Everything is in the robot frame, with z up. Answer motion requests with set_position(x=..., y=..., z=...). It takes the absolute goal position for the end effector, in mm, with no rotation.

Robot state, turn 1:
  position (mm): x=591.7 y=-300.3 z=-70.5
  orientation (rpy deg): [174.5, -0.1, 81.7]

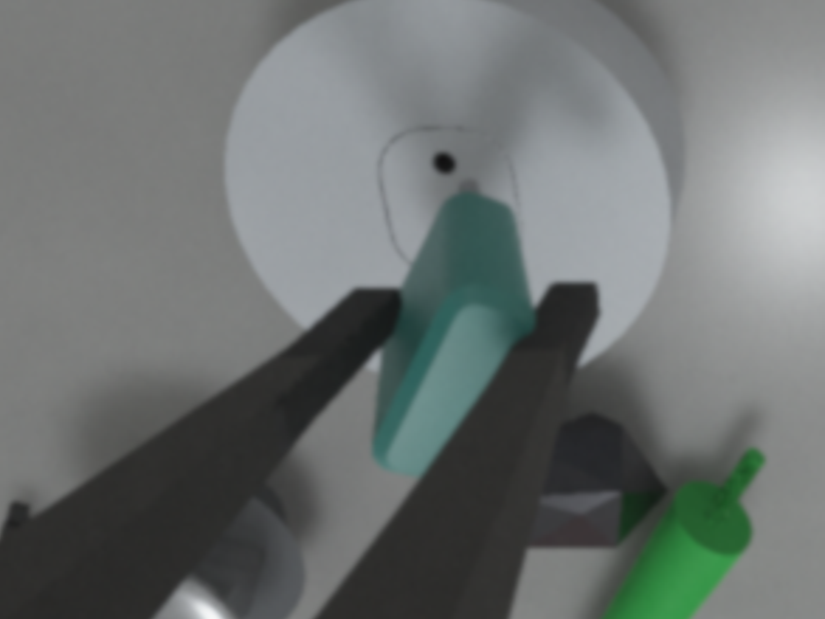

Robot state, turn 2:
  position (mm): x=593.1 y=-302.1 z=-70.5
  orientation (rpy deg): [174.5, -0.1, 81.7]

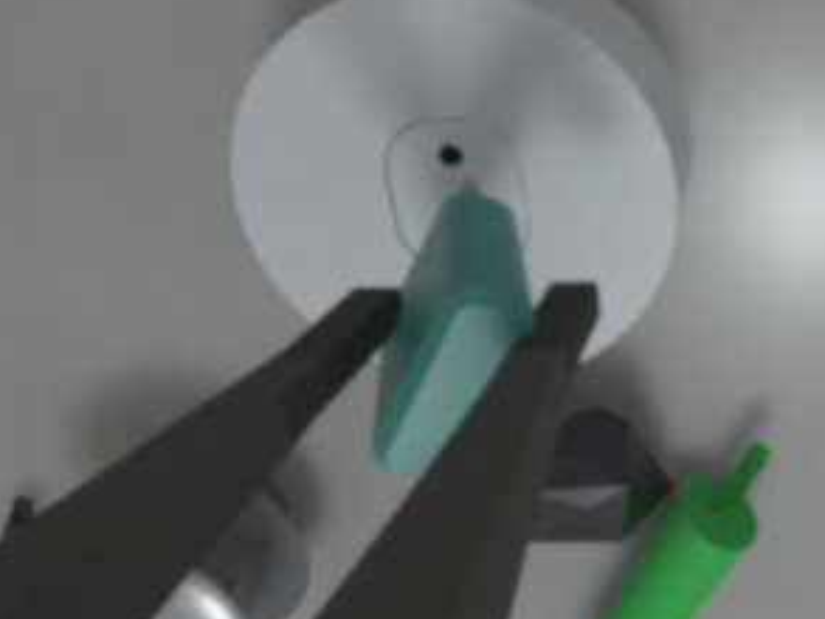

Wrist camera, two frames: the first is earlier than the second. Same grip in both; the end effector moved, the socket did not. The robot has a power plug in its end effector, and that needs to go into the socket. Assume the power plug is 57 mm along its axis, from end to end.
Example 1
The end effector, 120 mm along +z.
set_position(x=593.1, y=-302.1, z=49.5)
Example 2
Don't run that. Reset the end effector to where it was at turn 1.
set_position(x=591.7, y=-300.3, z=-70.5)
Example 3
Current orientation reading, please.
[174.5, -0.1, 81.7]
